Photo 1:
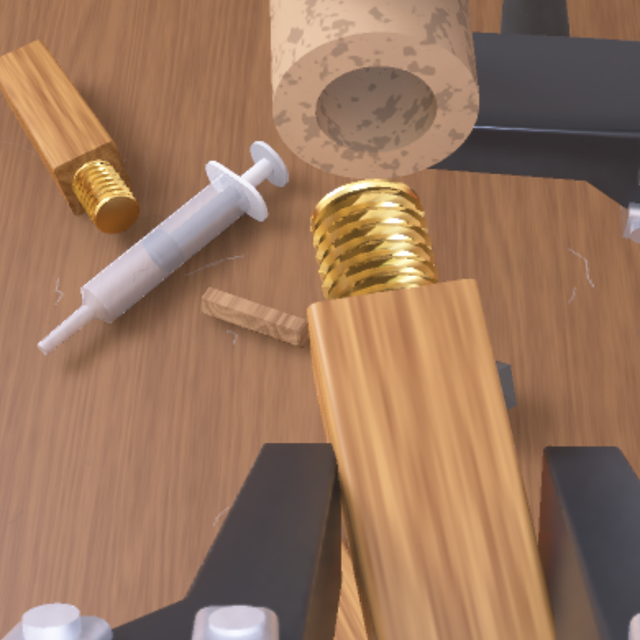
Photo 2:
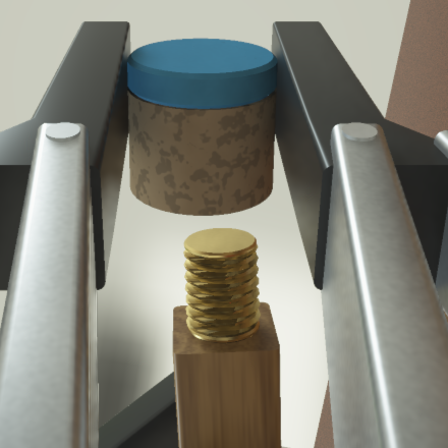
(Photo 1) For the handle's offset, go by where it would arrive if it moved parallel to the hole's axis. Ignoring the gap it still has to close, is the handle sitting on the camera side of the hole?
No
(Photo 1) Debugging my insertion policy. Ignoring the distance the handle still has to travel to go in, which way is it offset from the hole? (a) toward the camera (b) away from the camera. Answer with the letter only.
b
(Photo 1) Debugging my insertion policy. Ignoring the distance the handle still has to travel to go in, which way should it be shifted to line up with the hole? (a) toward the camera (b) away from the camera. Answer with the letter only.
a
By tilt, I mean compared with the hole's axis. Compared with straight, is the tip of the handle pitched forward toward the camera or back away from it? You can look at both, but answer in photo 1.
The tip is pitched forward toward the camera.
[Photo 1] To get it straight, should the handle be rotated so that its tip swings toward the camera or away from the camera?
Away from the camera
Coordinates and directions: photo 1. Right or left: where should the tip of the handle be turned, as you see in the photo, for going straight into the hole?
right
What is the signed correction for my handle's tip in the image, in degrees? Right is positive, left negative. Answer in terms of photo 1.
8°
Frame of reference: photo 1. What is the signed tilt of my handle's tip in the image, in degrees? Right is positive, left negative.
-8°
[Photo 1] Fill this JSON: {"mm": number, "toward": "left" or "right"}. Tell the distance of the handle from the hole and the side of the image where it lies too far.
{"mm": 2, "toward": "left"}
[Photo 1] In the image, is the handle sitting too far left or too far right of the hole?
Left
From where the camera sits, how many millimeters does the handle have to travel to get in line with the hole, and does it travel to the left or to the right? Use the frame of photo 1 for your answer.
2 mm, to the right
